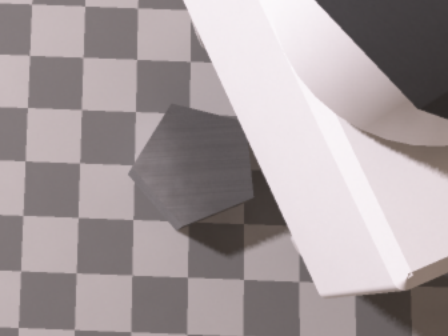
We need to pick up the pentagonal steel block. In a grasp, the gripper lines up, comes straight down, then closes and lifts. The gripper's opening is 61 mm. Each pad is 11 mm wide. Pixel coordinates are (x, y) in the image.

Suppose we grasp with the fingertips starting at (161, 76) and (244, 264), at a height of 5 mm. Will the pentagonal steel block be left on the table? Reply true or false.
false
